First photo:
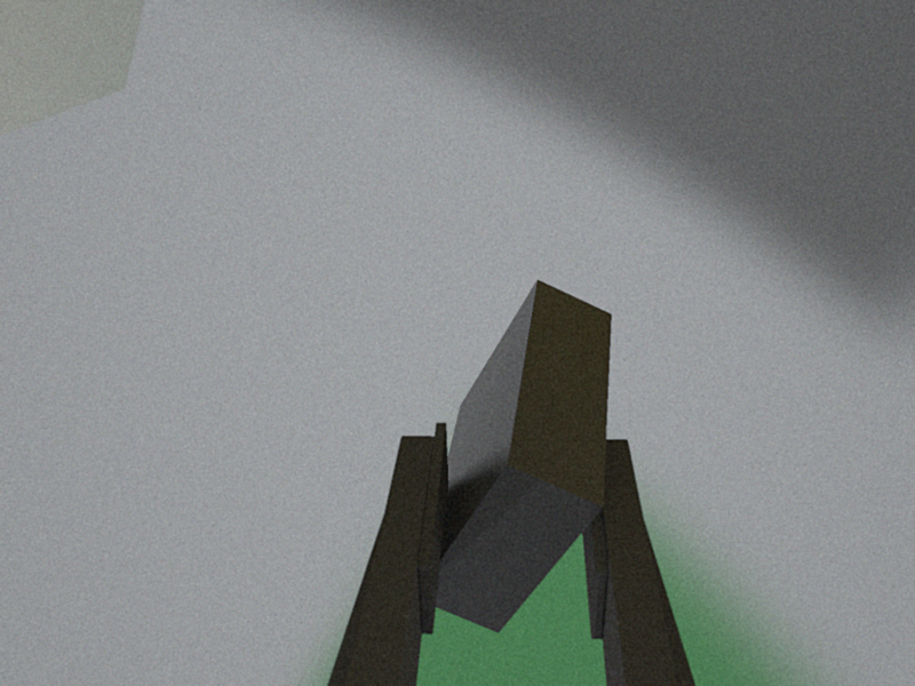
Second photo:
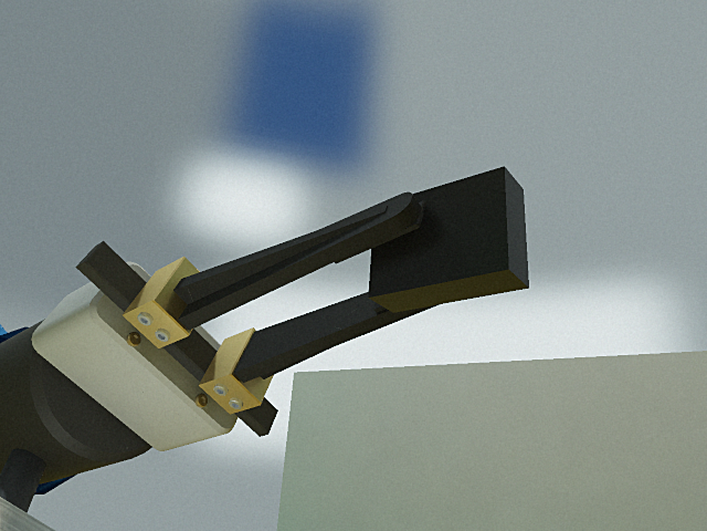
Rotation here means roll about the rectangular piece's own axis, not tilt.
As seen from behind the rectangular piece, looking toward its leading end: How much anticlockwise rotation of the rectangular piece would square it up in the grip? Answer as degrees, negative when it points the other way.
25
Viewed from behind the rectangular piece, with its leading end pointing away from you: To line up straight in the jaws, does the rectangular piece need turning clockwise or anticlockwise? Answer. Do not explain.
Anticlockwise
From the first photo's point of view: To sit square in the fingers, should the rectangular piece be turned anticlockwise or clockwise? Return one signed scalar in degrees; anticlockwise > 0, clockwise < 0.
25
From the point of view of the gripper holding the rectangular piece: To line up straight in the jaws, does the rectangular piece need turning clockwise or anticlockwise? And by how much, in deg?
25° anticlockwise
